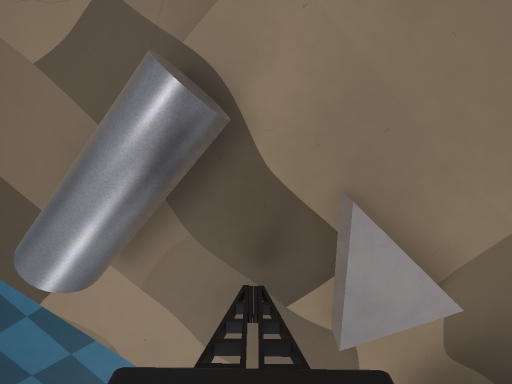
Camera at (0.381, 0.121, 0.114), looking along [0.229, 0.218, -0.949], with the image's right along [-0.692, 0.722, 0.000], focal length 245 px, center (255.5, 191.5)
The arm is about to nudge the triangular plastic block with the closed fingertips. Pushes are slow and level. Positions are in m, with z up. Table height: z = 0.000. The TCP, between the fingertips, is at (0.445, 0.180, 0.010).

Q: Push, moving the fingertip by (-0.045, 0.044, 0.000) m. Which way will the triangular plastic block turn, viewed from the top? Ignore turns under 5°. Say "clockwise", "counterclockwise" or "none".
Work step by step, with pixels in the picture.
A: The push goes from (253, 289) to (375, 286).
In the picture, it goes mostly right.
The center of mass is at (378, 283).
The push's line passes through the center of mass.
Pushing right, through the center of mass, slides it with almost no turn.
Answer: none

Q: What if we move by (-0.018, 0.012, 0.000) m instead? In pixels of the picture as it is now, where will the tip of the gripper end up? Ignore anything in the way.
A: (295, 282)
